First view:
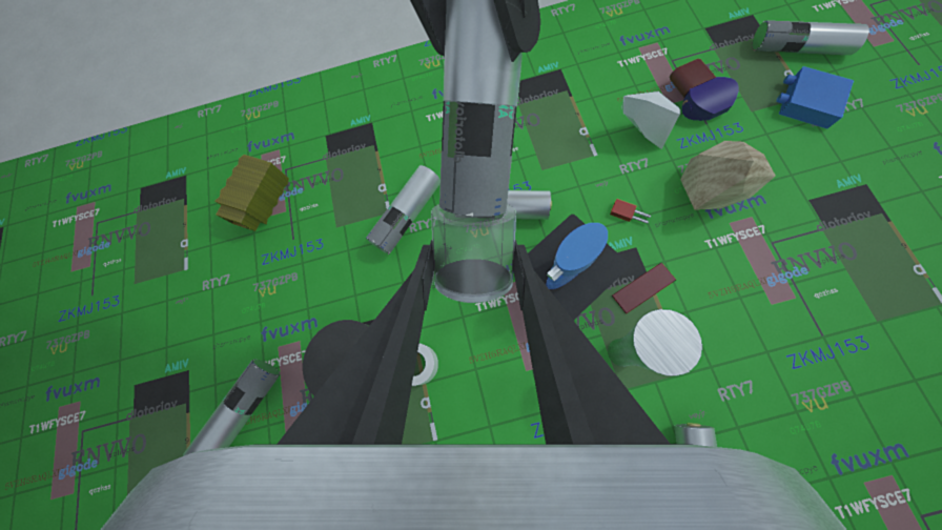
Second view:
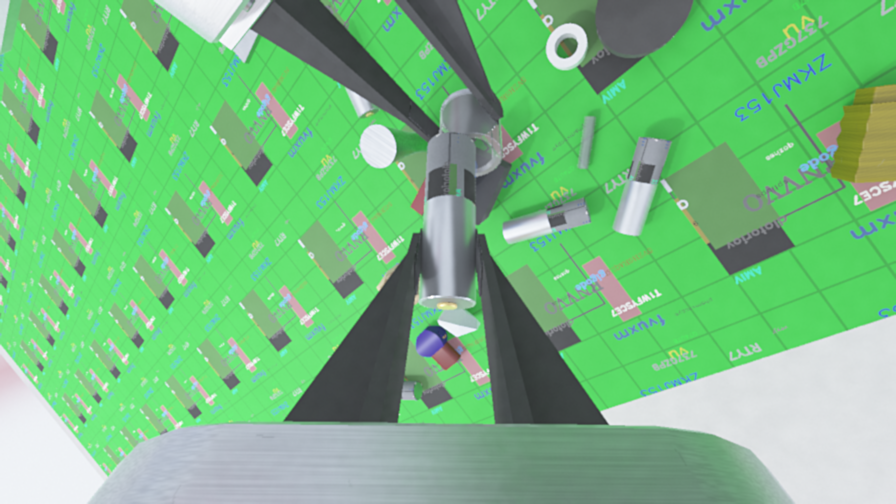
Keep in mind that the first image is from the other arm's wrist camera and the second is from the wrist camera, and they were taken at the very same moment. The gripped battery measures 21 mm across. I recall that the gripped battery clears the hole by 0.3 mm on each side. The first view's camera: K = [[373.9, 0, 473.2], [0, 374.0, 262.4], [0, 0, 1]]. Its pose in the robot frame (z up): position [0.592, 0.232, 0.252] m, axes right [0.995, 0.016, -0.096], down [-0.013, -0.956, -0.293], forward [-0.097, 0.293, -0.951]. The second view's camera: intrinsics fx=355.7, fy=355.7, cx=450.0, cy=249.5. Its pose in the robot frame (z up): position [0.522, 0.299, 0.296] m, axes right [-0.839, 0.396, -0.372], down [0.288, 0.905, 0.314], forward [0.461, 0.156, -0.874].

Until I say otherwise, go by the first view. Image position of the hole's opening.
(473, 210)
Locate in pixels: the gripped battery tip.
(472, 208)
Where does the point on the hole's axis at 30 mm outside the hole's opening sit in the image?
(473, 121)
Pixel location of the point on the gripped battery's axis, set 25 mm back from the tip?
(478, 123)
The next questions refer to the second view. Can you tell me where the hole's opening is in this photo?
(470, 156)
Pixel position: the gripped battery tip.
(451, 147)
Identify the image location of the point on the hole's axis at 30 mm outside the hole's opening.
(471, 209)
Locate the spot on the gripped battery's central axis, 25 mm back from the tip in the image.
(450, 197)
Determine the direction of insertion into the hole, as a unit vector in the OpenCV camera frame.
[0.01, -0.89, 0.46]
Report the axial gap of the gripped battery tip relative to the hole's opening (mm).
5.7
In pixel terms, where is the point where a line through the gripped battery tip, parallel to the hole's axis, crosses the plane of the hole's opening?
(451, 137)
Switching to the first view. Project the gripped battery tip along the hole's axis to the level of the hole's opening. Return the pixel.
(472, 225)
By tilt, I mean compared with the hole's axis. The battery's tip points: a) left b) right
a
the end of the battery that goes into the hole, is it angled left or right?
left
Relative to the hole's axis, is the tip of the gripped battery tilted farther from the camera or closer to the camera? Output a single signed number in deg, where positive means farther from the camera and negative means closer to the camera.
-4.2
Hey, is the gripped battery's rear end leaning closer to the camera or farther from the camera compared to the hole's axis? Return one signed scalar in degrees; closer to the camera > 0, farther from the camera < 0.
-4.2
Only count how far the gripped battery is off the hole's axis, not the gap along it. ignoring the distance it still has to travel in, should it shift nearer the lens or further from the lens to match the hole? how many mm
further from the lens, 15.1 mm
